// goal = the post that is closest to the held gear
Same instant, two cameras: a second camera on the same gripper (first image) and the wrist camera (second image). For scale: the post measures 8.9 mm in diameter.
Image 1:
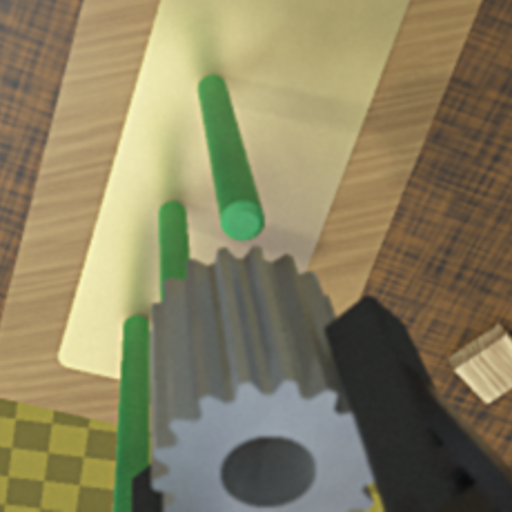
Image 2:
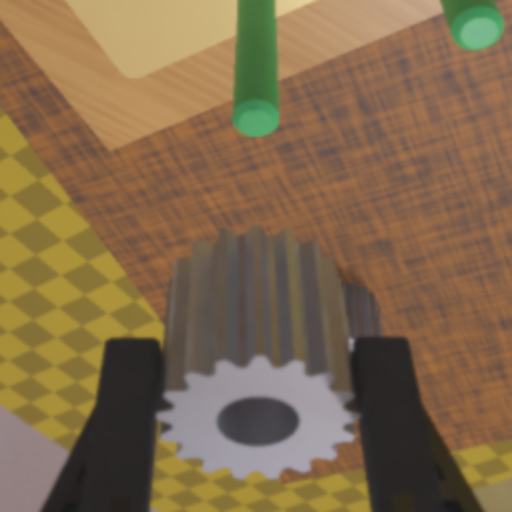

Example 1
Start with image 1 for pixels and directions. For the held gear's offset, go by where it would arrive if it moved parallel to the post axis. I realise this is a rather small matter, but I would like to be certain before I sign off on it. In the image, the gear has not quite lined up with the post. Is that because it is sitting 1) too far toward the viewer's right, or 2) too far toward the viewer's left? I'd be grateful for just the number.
2

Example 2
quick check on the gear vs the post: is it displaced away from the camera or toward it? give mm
toward the camera, 6 mm

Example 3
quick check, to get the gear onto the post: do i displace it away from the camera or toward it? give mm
away from the camera, 6 mm

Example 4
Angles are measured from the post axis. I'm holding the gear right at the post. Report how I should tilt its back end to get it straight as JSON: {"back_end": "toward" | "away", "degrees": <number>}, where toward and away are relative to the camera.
{"back_end": "toward", "degrees": 3}

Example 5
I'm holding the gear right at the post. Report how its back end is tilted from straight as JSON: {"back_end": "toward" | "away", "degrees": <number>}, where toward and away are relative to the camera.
{"back_end": "away", "degrees": 3}
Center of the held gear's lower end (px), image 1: (240, 322)
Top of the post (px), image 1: (243, 225)
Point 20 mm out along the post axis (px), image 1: (259, 294)
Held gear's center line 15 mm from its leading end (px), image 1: (257, 412)
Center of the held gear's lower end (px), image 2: (254, 287)
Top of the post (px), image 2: (255, 123)
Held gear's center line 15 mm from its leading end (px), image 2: (256, 370)
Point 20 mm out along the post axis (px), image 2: (255, 201)
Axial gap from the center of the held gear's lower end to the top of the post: 32 mm
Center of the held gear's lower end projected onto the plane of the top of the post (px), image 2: (255, 150)
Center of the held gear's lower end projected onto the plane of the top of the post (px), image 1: (219, 204)

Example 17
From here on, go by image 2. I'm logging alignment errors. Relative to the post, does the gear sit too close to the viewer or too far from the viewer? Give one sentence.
It sits too far from the viewer.

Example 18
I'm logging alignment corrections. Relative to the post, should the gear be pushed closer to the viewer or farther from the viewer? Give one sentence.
It should be pushed closer to the viewer.
